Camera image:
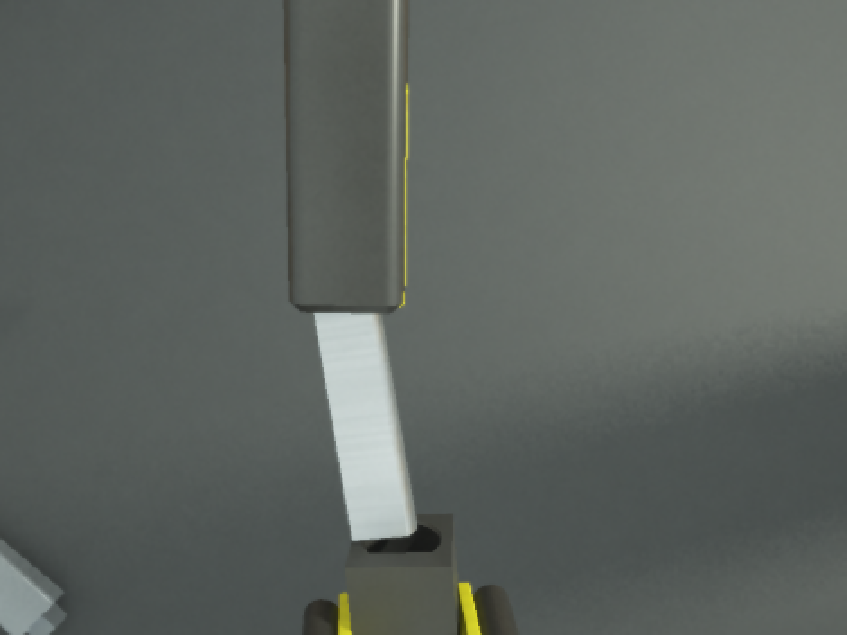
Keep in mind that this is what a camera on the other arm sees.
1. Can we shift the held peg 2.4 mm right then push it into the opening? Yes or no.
No. Swing the held peg's tail end 5 degrees right and 10 degrees toward the camera, pivoting on its tip. Turn it 5 degrees counterclockwise, as seen from its tail end. Then make that move, and slide it straight in.
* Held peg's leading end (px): [384, 533]
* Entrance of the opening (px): [401, 539]
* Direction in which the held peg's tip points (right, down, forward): [0.17, 0.99, 0.02]
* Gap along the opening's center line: 1.0 mm
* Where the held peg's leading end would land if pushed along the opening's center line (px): [384, 539]
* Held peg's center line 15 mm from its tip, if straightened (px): [375, 432]
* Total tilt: 11 degrees
